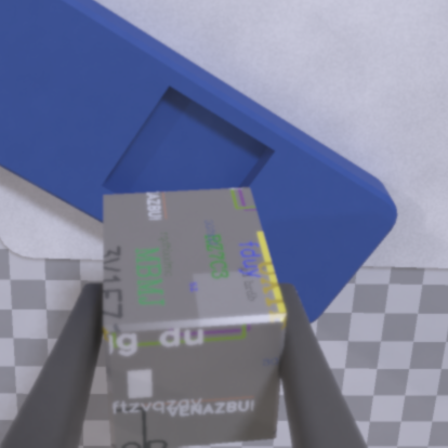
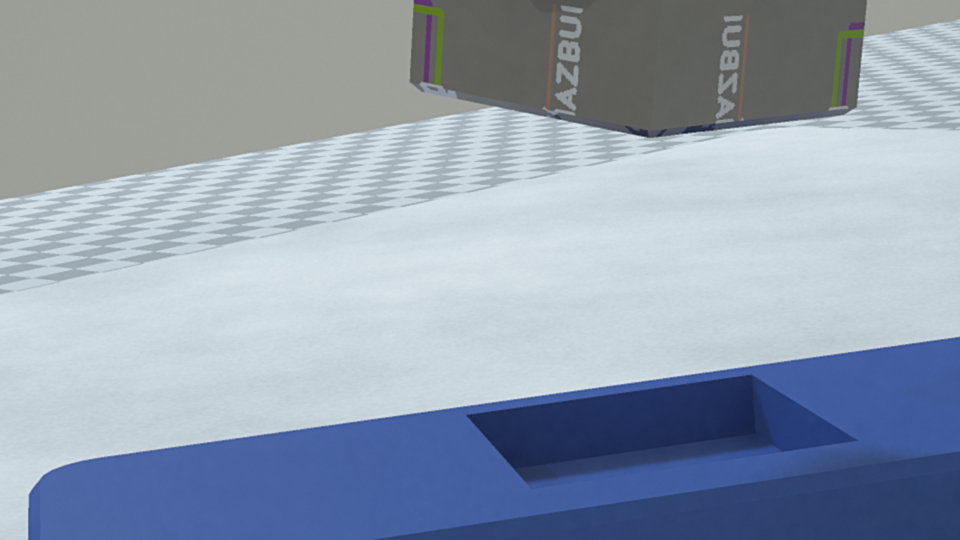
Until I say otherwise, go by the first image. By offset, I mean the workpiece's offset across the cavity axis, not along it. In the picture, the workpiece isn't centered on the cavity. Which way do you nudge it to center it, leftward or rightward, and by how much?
Rightward, 3.2 mm

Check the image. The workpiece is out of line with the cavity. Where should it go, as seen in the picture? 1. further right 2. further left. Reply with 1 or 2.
1

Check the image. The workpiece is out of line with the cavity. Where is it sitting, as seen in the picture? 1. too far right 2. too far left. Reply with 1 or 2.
2

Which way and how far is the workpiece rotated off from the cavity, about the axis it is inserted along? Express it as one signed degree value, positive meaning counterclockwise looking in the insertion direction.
+34°

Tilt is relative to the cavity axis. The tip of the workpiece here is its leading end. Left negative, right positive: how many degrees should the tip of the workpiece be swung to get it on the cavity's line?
4°

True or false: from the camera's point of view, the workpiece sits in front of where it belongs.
False

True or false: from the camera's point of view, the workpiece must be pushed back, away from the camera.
False

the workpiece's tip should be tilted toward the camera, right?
no

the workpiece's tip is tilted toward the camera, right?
yes

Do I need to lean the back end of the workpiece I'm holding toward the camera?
Yes.
